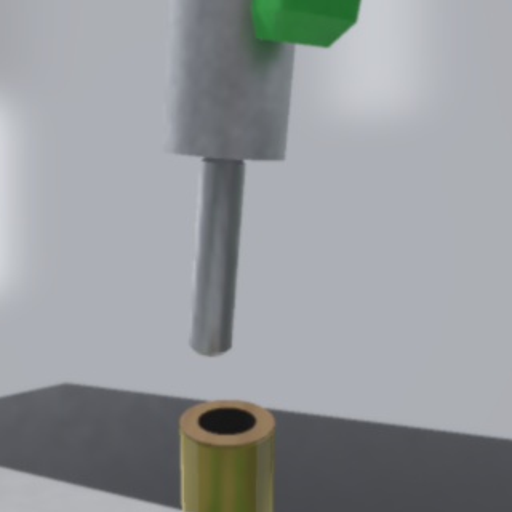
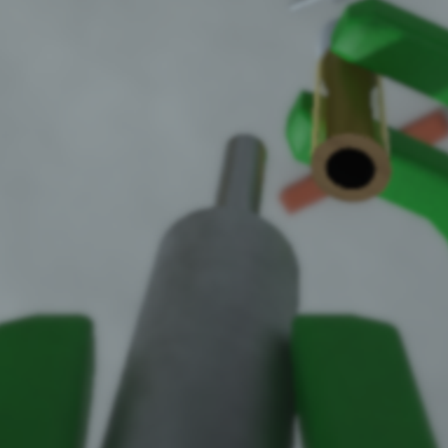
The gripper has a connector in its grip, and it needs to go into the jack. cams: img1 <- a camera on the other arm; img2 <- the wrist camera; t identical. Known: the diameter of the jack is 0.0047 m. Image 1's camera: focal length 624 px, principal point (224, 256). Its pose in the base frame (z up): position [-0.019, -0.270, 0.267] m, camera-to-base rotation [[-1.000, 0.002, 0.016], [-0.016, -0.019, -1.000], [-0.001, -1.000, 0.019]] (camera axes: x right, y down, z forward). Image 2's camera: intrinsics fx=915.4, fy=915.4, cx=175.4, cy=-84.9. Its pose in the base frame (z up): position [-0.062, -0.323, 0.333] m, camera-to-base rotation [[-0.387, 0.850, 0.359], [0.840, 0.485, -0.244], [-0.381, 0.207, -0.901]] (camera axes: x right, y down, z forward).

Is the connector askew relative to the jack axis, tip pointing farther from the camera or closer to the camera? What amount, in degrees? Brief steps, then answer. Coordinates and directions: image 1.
If it were straight, the connector would be seen about 69° from end-on
It's seen about 69° from end-on
Its back end leans 69 - 69 = 0°
Final answer: 0°
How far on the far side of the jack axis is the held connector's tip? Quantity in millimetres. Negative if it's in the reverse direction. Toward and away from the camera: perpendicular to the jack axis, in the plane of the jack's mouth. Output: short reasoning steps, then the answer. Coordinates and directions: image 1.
Image 1: tip at (209, 351), jack at (227, 421)
Image 2: tip at (246, 149), jack at (350, 168)
Let g be the gap along the axis, d the offset away from image 1's camera, and s the offset to the right in image 1
s ≈ -1.4 mm
In image 1 it looks 6.3 mm out along the axis: 0.89 g + 0.46 d + 0.01 s = 6.3
In image 2 it looks -9.4 mm across the axis (right is positive): -0.9 d + 0.43 s = -9.4
Solving: g = 2.0 mm, d = 9.8 mm
Final answer: 9.8
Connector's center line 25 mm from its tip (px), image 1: (229, 71)
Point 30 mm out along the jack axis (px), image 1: (225, 15)
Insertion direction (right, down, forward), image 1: [0.01, 0.98, 0.22]
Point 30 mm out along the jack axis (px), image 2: (354, 445)
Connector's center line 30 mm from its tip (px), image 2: (207, 394)
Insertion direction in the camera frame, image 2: [0.17, -0.32, 0.93]
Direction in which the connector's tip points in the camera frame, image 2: [0.15, -0.25, 0.96]
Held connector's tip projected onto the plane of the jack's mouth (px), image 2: (248, 137)
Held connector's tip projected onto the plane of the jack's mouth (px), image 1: (210, 371)
